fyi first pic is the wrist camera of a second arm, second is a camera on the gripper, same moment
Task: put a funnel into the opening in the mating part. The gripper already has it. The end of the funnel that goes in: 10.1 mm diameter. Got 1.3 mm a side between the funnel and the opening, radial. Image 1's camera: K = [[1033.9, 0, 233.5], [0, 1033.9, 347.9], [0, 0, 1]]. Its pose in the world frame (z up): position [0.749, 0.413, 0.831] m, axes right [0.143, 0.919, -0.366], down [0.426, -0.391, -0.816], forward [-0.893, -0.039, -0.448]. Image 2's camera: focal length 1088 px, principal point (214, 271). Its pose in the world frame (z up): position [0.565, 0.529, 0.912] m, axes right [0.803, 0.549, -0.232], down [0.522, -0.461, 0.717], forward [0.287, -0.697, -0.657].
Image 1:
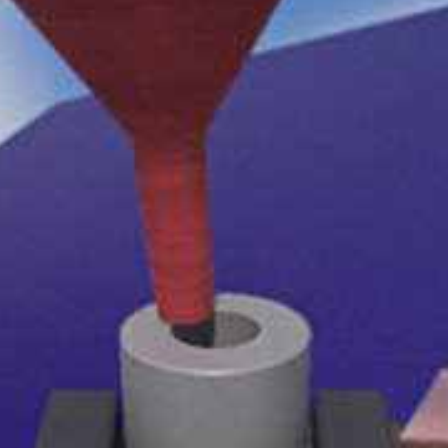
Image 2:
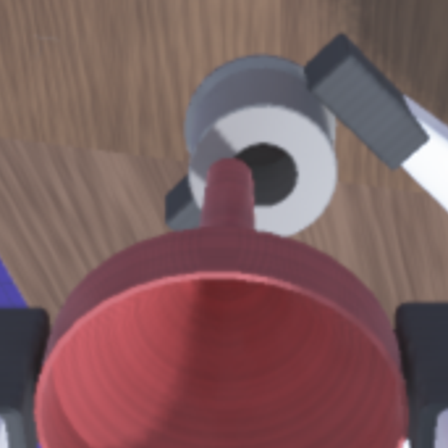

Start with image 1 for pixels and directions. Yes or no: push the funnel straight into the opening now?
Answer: No. Tilt the funnel's rear end 4° to the right and 3° further from the camera, pivoting on its leading end. Shift the funnel 0.0041 m to the right and 0.0044 m nearer to the camera. Then slide it straight in.
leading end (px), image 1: (185, 311)
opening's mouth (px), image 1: (215, 329)
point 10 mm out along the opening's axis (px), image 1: (214, 261)
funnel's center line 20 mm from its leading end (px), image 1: (172, 176)
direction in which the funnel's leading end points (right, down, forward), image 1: [0.07, 0.88, 0.47]
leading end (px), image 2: (229, 177)
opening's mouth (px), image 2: (262, 175)
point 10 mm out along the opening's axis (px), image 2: (264, 200)
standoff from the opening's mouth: 0.0009 m
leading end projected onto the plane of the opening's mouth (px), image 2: (229, 175)
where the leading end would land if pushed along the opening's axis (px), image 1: (185, 316)
